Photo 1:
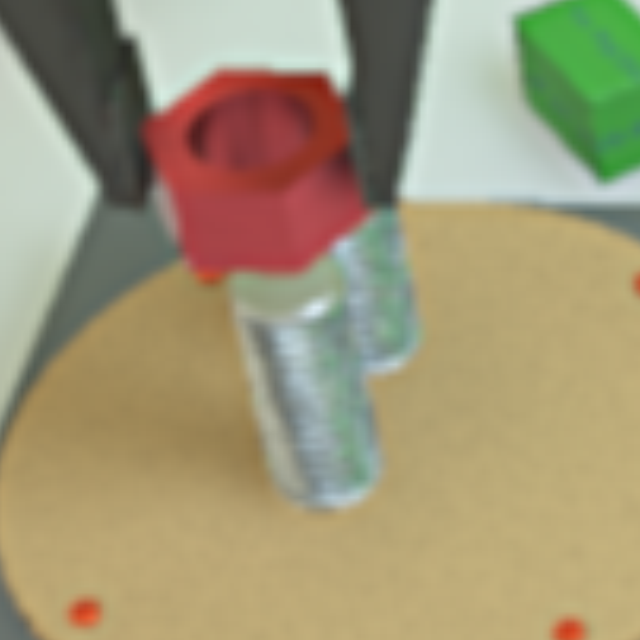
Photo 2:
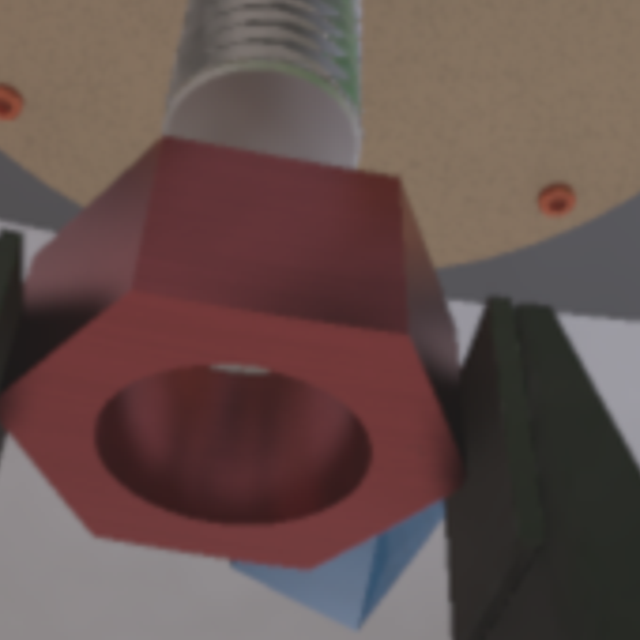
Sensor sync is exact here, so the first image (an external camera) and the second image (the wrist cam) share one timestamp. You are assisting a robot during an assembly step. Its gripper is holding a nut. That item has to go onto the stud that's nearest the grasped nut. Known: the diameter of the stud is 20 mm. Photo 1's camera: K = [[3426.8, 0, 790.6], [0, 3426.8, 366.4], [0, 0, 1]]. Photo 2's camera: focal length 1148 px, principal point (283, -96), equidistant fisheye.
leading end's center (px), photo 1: (267, 210)
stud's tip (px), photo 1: (286, 280)
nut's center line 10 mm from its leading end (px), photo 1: (257, 163)
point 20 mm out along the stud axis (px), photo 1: (266, 188)
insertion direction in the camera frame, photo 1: [0.07, 0.74, 0.67]
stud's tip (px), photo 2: (260, 146)
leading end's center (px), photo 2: (247, 294)
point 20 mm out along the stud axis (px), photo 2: (246, 295)
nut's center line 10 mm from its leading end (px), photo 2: (238, 383)
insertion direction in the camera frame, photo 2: [0.04, -0.44, 0.89]
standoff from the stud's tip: 17.3 mm
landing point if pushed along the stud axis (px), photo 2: (259, 167)
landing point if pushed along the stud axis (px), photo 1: (285, 290)

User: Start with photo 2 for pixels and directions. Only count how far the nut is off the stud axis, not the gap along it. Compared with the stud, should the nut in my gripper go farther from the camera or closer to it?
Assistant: It should go closer to the camera.

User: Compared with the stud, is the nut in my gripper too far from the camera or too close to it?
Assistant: It's too far from the camera.

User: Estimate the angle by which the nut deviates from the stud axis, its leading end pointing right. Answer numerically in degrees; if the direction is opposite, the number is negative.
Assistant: 0

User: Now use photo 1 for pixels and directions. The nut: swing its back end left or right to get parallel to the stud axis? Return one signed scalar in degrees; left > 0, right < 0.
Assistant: 0
